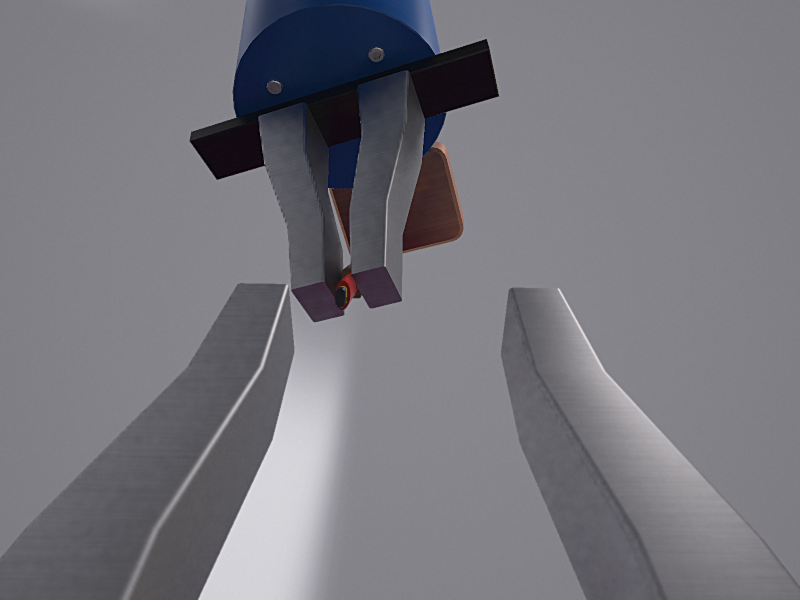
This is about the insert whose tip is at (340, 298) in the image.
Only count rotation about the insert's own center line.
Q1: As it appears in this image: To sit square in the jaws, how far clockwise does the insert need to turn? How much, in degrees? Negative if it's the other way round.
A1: -18

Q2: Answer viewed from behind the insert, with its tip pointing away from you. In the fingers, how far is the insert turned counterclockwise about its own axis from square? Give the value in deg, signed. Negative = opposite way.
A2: 18

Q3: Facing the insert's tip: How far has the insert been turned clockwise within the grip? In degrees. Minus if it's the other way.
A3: 18
